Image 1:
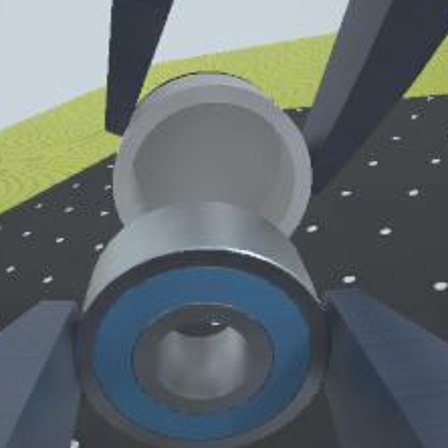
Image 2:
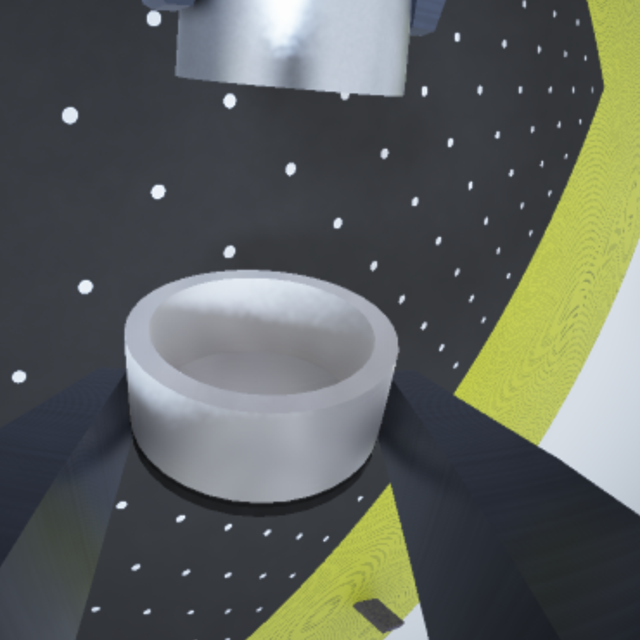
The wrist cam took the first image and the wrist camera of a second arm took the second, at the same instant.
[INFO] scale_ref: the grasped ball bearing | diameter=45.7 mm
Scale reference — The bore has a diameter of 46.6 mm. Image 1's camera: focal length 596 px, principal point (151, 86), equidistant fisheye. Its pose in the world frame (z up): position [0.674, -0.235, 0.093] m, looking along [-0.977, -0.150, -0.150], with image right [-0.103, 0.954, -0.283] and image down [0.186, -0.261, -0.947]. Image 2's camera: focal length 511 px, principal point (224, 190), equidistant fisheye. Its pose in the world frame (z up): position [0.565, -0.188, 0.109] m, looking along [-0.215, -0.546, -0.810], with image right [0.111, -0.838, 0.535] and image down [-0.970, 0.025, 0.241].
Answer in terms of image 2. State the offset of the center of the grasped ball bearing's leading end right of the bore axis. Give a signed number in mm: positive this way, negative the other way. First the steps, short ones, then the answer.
Leading end at (289, 82), bore at (262, 325)
Gap along the axis ≈ 48.3 mm
Pushed straight in, it lands at (274, 300)
Its miss has a component of 10.0 px right
Scale that way ≈ 4.63 px/mm
Offset = 10.0 / 4.63 = 2.2 mm
Answer: +2.2

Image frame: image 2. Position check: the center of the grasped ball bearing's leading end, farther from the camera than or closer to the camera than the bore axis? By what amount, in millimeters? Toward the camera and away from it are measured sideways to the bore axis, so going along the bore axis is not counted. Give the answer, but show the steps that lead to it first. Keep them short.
Image 2: leading end at (289, 82), bore at (262, 325)
Image 1: leading end at (199, 303), bore at (213, 184)
Let g be the gap along the axis, d the offset away from image 2's camera, and s the offset to the right in image 2
s ≈ 2.2 mm
In image 2 it looks 47.6 mm out along the axis: 0.86 g + 0.5 d - 0.01 s = 47.6
In image 1 it looks -8.9 mm across the axis (right is positive): -0.62 d - 0.79 s = -8.9
Solving: g = 48.7 mm, d = 11.6 mm
Answer: farther, 11.6 mm
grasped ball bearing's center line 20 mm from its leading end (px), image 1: (202, 357)
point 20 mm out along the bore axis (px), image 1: (220, 210)
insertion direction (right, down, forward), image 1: [0.02, -0.16, 0.99]
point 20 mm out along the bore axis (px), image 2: (269, 235)
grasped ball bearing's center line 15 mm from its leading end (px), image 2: (295, 8)
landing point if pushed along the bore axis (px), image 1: (189, 217)
